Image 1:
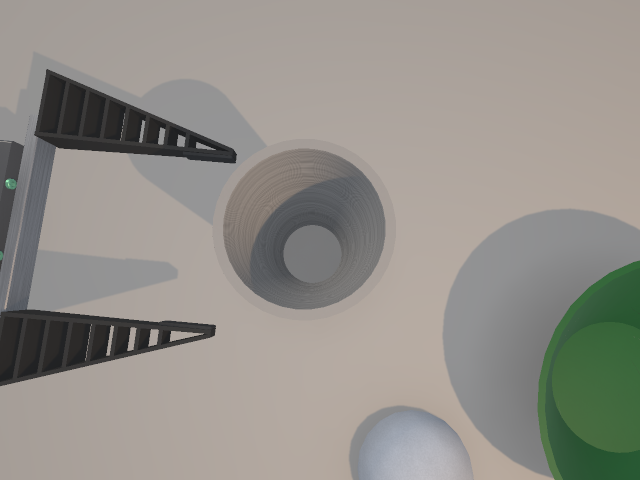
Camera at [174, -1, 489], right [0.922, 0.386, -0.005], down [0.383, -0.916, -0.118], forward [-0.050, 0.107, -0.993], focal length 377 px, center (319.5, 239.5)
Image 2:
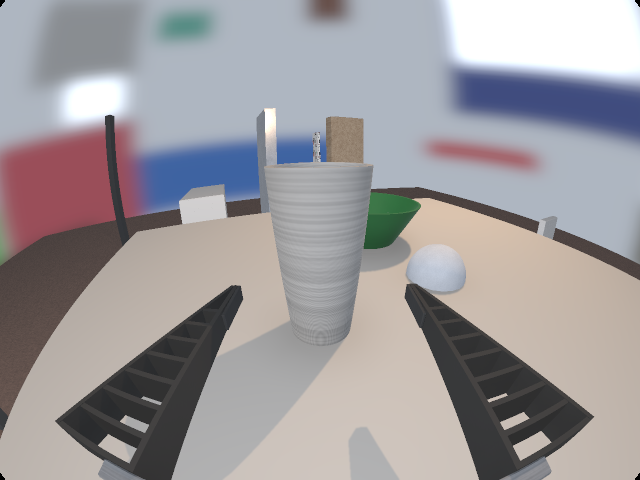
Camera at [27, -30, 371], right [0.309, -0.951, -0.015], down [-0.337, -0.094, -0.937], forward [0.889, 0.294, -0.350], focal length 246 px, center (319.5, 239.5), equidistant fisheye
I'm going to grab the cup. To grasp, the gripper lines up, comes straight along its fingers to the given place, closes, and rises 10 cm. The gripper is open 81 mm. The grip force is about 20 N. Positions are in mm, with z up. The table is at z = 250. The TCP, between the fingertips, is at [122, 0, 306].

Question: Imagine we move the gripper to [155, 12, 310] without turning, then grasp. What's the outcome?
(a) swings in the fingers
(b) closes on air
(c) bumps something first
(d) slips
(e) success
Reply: e
